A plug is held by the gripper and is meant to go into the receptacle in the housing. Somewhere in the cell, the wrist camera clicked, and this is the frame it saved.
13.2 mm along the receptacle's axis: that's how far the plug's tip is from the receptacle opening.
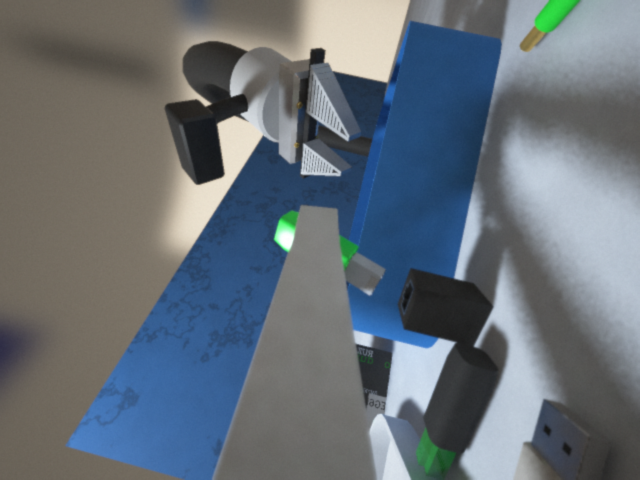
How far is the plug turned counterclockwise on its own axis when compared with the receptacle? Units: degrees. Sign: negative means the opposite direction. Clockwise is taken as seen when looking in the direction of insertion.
-13
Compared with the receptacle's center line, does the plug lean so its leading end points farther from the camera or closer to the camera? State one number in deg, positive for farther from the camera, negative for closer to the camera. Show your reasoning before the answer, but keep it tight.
If it were straight, the plug would be seen about 80° from end-on
It's seen about 88° from end-on
Its rear end leans 88 - 80 = 8° farther from the camera, so its leading end points closer to the camera
So: -8
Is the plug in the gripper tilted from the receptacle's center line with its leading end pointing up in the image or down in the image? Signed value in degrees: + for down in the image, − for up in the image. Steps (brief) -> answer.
Leading end at x=378, y=282
50 mm back along its center line: x=284, y=226
If it were straight, that would be at x=267, y=255
The difference has a component of 33.8 px up in the image
At about 2.19 px/mm, that's 33.8 / 2.19 = 15.4 mm
Its rear end leans asin(15.4 / 50) = 18° that way, so its leading end points down in the image
So: 18
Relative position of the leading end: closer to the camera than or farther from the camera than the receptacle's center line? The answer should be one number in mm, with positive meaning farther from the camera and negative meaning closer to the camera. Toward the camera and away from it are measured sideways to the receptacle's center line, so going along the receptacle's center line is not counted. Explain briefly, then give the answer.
Leading end at x=378, y=282, receptacle at x=407, y=297
Gap along the axis ≈ 13.2 mm
Pushed straight in, it lands at x=408, y=290
Its miss has a component of 0.6 px farther from the camera
Scale that way ≈ 0.71 px/mm
Offset = 0.6 / 0.71 = 0.8 mm
So: 0.8
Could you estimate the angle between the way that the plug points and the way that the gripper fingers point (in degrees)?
116 degrees
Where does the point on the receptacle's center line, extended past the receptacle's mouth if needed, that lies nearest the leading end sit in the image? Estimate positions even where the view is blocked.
x=377, y=289
